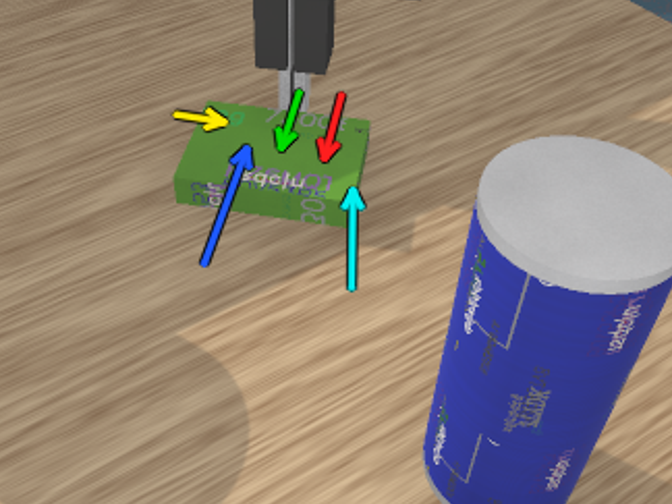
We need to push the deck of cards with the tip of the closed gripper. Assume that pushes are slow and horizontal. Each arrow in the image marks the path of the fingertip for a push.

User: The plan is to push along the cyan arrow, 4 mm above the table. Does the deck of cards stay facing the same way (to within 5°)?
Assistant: No
